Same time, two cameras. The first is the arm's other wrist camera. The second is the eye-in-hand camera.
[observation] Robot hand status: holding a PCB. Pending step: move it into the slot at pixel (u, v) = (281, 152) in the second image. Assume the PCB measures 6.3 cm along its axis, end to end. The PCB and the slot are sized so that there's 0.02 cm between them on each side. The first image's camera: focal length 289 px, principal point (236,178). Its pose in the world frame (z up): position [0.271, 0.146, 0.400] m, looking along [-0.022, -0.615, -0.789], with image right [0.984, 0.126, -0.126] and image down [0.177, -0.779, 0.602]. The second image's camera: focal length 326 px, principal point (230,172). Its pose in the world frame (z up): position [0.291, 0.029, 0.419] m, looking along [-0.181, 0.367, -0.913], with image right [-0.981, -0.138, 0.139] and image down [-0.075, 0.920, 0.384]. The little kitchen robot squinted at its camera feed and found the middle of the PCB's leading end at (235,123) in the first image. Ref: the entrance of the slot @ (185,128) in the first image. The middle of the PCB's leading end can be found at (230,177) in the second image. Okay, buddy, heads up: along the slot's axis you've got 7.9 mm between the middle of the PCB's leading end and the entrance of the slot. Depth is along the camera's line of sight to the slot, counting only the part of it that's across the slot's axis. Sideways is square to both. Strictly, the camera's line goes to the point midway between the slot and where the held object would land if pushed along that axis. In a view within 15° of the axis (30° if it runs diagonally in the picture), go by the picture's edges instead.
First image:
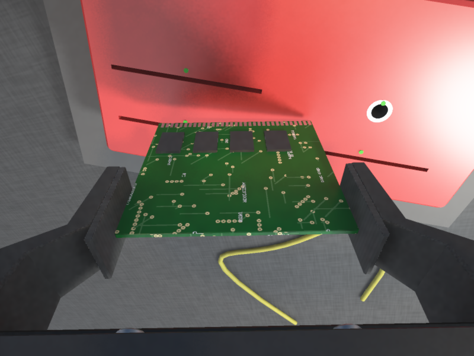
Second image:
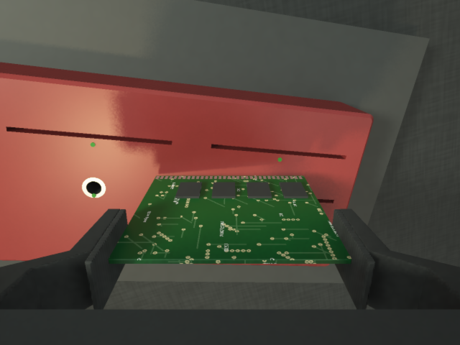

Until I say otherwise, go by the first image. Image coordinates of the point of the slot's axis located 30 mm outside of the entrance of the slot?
(165,163)
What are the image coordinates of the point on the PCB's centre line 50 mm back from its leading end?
(236,201)
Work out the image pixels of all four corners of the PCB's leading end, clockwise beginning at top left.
(162,122), (308,120), (307,123), (162,126)
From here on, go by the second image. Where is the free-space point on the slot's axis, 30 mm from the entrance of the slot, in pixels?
(302,176)
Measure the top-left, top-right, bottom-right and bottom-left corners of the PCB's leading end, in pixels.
(158,175), (301,175), (300,178), (159,178)
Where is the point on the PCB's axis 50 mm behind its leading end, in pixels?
(230,236)
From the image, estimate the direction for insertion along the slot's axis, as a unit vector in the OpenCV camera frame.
[-0.14, -0.38, 0.91]
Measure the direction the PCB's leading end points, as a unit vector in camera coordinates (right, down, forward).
[0.00, -0.36, 0.93]
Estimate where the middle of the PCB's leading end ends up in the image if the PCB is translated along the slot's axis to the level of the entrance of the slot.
(227,170)
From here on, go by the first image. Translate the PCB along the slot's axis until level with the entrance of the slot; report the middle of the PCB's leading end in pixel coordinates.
(237,115)
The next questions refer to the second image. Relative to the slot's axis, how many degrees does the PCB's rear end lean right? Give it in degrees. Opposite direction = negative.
-6
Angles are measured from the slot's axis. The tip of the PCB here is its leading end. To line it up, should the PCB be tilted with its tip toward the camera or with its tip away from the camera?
Tilt it 6° with its tip toward the camera.
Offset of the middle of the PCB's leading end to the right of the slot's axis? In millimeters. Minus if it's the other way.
-26.5
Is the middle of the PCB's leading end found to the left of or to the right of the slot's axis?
left
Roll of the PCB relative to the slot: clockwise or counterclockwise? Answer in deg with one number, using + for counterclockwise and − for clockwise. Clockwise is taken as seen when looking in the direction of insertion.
7
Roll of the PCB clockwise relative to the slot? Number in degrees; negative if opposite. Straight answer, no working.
-7
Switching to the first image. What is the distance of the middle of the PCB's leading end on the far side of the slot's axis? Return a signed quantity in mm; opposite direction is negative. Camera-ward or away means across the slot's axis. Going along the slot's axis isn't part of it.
-18.3
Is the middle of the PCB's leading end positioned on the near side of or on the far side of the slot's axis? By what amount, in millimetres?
near side, 18.3 mm
